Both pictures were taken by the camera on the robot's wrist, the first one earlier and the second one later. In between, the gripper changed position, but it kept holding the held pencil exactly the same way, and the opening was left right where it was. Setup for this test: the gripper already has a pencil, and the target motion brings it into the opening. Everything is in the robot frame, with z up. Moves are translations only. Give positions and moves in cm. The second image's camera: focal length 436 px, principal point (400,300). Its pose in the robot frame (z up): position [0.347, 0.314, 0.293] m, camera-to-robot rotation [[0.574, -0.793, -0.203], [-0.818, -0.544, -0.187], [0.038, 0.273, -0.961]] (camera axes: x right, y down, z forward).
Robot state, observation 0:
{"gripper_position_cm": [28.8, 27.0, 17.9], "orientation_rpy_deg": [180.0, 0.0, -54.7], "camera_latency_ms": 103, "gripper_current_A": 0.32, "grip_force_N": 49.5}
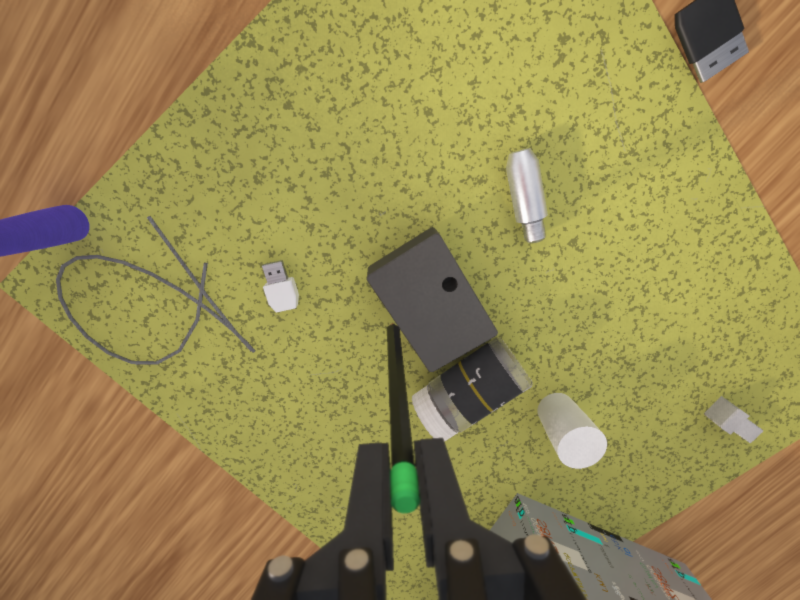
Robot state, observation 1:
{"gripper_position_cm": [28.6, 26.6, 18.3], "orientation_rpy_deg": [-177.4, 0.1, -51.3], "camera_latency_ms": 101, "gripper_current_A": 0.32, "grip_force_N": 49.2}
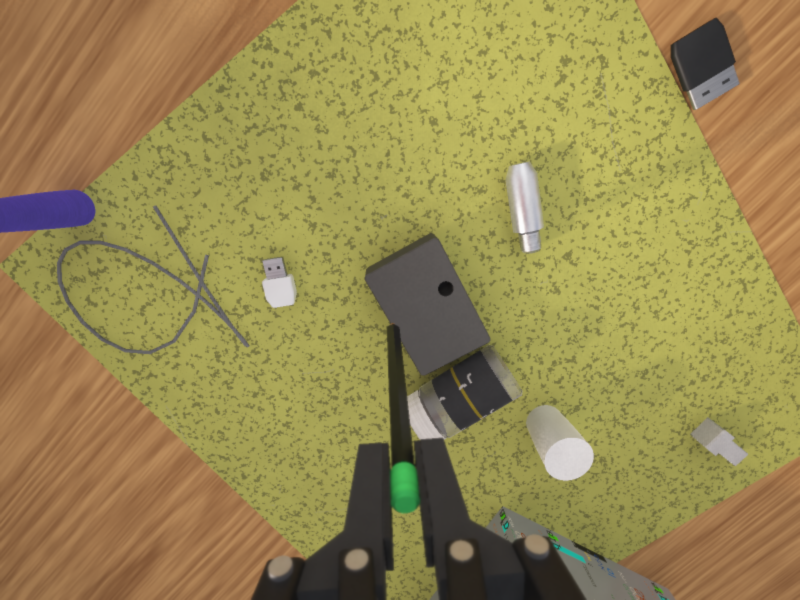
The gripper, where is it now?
[28.6, 26.6, 18.3]
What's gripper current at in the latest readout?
0.32 A
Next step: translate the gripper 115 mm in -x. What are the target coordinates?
[17.1, 26.6, 18.3]
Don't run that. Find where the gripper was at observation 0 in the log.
[28.8, 27.0, 17.9]
